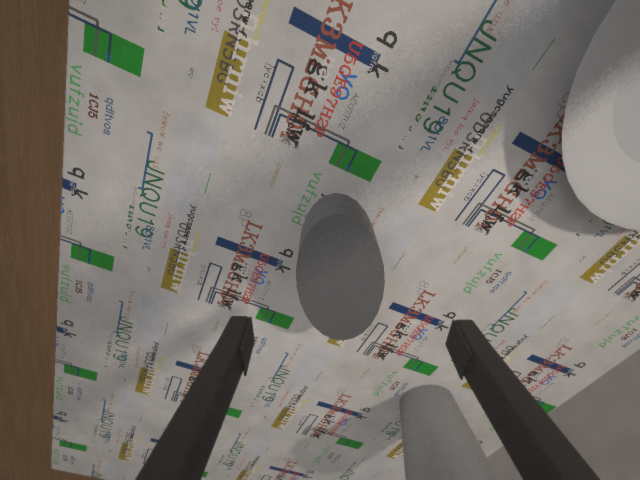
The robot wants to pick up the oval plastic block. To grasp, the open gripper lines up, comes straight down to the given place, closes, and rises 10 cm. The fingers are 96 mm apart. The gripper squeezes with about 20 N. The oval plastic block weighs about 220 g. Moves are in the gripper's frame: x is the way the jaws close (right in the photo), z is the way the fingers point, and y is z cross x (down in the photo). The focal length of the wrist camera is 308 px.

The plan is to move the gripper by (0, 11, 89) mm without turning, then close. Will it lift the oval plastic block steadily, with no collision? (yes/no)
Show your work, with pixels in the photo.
Open fingertips: (278, 253) and (404, 255)
Their height above the table: 30 mm
Way in: clear.
The fingers overlap it by 9 mm from their tips.
Width at the pads: 65 mm
Once gripped, the pads press on it about 10° from head-on.
Weight: about 220 g
Center of mass: (339, 270), 23 mm horizontally from the middle of where it's gripped
The pads can hold that.
Answer: yes
